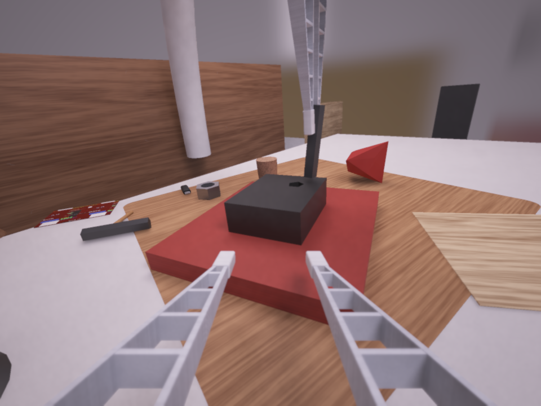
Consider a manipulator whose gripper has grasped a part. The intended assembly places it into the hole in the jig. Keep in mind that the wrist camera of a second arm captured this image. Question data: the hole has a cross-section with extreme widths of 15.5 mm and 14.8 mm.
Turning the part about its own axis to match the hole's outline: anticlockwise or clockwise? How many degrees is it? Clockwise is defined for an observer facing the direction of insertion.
Can't tell exactly from this view: somewhere between 21° clockwise and 14° anticlockwise. I'd look again from closer, or from another side.

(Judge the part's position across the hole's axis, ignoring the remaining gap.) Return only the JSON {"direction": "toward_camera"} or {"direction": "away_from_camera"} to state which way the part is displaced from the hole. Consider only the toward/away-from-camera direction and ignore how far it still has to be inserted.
{"direction": "away_from_camera"}

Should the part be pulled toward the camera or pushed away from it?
pulled

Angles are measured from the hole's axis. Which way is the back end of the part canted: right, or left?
It's canted right.

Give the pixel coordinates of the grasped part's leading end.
(309, 176)

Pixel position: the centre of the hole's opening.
(295, 184)

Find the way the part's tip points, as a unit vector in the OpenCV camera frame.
[-0.04, 0.91, 0.40]

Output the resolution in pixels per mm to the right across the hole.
1.0

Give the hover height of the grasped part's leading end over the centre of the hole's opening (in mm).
5

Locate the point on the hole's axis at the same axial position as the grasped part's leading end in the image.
(295, 179)

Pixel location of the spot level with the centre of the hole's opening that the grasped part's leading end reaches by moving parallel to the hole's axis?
(309, 180)

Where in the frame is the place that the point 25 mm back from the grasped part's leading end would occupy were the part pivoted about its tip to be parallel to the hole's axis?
(309, 151)
